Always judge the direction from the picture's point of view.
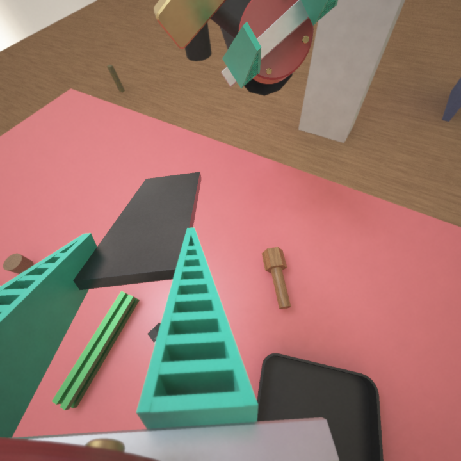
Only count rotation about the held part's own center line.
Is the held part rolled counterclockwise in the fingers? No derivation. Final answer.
Yes

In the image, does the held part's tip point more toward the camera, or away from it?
Away
